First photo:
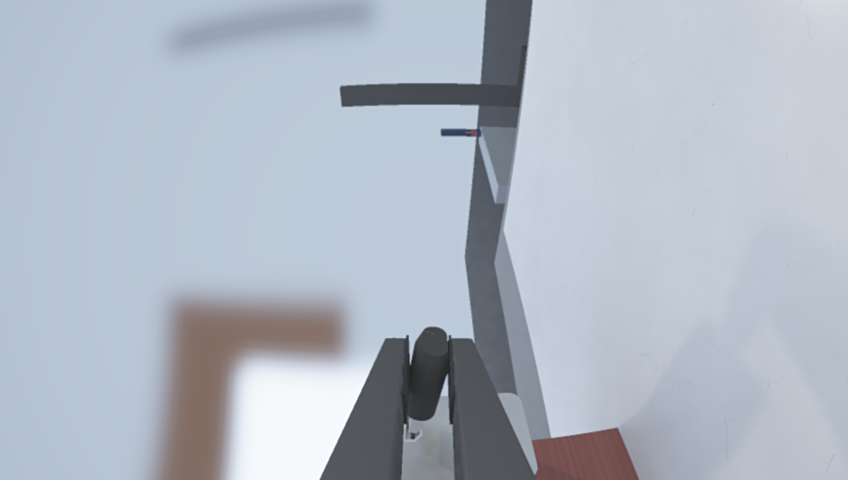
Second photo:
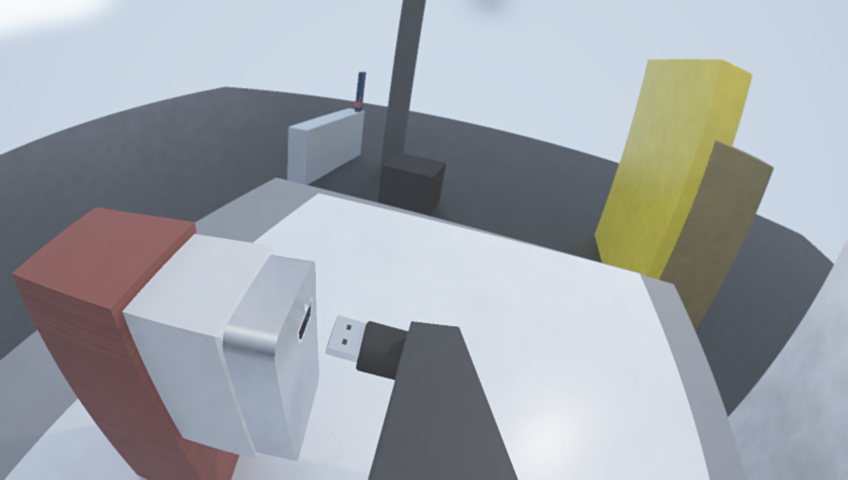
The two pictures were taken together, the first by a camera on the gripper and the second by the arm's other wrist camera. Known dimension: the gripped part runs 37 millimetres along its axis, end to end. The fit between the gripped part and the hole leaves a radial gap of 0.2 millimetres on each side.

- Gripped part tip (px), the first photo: (415,416)
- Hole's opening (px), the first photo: (412,423)
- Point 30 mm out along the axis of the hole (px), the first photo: (410,367)
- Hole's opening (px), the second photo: (305,321)
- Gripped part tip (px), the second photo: (330,335)
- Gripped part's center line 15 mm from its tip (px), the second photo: (381,350)
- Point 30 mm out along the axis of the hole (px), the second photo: (408,336)
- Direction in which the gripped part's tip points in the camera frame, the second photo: [-0.95, -0.28, -0.12]
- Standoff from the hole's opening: 8 mm
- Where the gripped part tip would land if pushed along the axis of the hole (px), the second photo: (303,331)
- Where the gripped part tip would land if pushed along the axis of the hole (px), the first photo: (416,429)
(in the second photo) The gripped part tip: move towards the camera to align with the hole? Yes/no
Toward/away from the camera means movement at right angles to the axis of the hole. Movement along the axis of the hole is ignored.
No
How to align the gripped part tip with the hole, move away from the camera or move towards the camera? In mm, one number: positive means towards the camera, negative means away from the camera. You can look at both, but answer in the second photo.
-1
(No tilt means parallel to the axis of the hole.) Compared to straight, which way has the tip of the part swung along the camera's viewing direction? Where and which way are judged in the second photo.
Toward the camera
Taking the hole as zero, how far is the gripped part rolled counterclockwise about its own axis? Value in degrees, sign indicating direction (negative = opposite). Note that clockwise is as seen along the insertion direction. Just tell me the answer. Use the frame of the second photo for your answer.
-2
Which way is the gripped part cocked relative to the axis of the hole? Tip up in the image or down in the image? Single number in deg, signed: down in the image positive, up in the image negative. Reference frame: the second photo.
-8
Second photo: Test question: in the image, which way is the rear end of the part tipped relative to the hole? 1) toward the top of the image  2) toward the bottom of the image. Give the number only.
2
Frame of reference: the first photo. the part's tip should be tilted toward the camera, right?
yes
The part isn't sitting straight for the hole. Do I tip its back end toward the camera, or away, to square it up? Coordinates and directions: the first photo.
Away
